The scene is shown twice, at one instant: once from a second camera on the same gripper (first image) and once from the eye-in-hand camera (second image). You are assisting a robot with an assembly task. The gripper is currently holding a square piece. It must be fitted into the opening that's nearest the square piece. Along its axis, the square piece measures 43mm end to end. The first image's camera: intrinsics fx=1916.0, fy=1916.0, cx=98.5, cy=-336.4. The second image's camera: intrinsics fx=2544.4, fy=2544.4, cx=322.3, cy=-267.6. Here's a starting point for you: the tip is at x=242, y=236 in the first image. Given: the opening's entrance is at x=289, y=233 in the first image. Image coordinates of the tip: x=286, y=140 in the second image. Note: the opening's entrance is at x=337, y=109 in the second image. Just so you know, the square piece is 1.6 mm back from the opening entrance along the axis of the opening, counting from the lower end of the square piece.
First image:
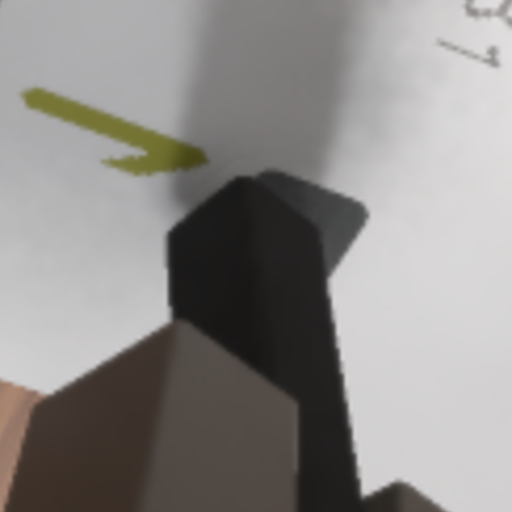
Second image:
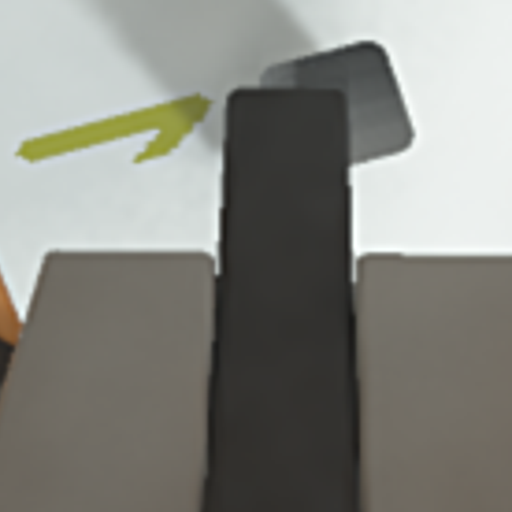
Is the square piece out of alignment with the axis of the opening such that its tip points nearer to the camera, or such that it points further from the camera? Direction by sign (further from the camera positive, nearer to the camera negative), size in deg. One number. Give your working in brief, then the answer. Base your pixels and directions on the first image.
If it were straight, the square piece would be seen about 41° from end-on
It's seen about 43° from end-on
Its rear end leans 43 - 41 = 2° further from the camera, so its tip points nearer to the camera
=> -2

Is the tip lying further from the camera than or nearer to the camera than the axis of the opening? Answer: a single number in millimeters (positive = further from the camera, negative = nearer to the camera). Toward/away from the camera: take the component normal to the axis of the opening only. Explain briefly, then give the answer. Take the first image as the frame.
The first image: tip at x=242, y=236, opening at x=289, y=233
The second image: tip at x=286, y=140, opening at x=337, y=109
Let g be the gap along the axis, d the offset away from the first image's camera, and s the offset to the right in the first image
s ≈ -3.0 mm
In the first image it looks -0.2 mm out along the axis: 0.65 g + 0.76 d + 0.01 s = -0.2
In the second image it looks -3.2 mm across the axis (right is positive): 0.79 d + 0.61 s = -3.2
Solving: g = 1.8 mm, d = -1.7 mm
=> -1.7

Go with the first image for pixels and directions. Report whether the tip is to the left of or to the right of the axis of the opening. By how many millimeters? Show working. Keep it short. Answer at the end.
Tip at x=242, y=236, opening at x=289, y=233
Gap along the axis ≈ 1.6 mm
Pushed straight in, it lands at x=240, y=219
Its miss has a component of 46.3 px to the left
Scale that way ≈ 15.22 px/mm
Offset = 46.3 / 15.22 = 3.0 mm
=> 3.0 mm left

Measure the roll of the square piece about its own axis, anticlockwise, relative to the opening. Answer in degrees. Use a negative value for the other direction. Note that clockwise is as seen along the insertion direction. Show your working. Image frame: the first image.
Across its tip, its midline runs from x=200, y=269 to x=286, y=202
Matched to the opening, that would run from x=215, y=277 to x=270, y=194
So it's rolled about 18° clockwise
=> -18
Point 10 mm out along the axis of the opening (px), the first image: x=307, y=343
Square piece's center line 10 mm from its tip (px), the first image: x=255, y=353
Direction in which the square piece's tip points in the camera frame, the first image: [-0.01, -0.44, 0.90]
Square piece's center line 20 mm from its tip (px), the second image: x=284, y=335
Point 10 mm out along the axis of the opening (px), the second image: x=336, y=193
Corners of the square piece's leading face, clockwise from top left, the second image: x=225, y=87, x=349, y=88, x=347, y=193, x=225, y=191
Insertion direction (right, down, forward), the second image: [0.01, -0.37, 0.93]
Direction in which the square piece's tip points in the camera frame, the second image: [-0.01, -0.40, 0.92]
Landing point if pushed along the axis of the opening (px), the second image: x=287, y=127

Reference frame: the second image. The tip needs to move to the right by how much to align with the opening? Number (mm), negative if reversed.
3.1

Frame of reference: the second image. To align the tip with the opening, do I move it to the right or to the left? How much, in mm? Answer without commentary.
3.1 mm right
